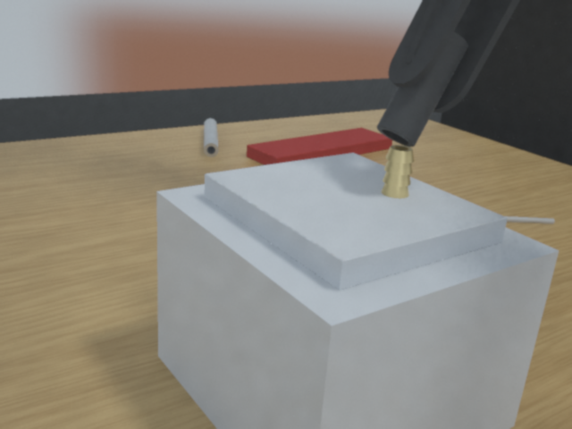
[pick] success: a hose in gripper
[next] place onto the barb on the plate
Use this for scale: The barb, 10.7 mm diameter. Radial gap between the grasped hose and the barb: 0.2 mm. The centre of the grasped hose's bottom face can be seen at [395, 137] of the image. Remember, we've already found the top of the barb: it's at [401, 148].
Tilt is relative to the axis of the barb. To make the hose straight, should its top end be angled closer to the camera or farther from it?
It should be angled closer to the camera.

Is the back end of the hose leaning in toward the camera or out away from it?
away

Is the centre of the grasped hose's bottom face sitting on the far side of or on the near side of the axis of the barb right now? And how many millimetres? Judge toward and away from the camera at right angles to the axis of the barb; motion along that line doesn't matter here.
1.5 mm to the near side
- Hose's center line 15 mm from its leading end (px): [414, 101]
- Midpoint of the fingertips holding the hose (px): [417, 98]
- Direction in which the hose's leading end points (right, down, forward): [-0.48, 0.88, -0.02]
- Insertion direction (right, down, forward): [-0.07, 0.92, 0.38]
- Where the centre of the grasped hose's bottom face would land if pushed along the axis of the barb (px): [393, 148]
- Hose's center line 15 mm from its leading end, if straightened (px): [400, 96]
